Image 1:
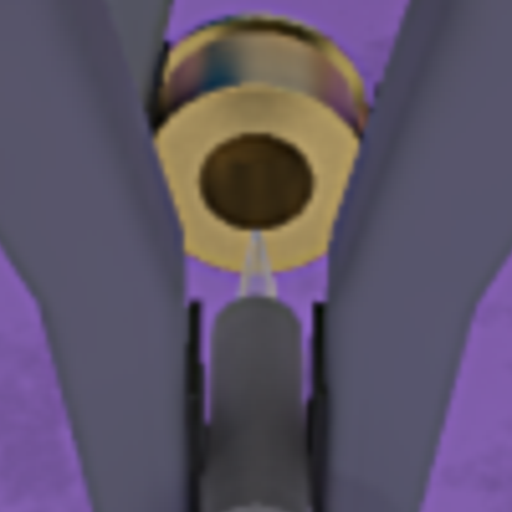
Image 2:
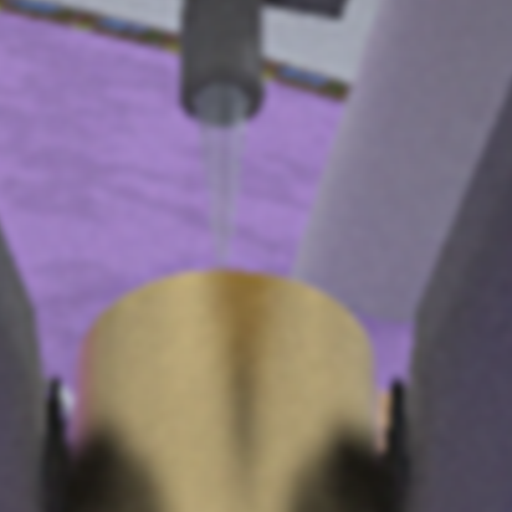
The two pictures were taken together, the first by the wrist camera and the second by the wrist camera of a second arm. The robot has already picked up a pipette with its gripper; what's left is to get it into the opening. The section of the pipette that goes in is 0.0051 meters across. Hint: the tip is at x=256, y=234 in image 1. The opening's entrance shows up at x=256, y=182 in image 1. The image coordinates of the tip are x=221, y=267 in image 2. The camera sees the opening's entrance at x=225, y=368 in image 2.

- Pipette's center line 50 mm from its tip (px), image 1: x=256, y=421
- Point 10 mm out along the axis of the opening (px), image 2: x=225, y=296
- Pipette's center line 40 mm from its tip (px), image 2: x=221, y=46
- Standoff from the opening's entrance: 16 mm
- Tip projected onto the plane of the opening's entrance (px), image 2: x=221, y=378
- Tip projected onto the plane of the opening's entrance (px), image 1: x=256, y=192

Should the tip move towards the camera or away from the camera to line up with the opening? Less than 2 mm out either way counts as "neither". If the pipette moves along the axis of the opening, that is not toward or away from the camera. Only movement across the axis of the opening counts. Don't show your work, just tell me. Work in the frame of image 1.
neither

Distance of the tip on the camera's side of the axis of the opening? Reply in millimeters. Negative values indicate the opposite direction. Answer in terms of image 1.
-1

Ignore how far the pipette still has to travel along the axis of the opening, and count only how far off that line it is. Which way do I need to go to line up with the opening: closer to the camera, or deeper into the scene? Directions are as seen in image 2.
Closer to the camera.
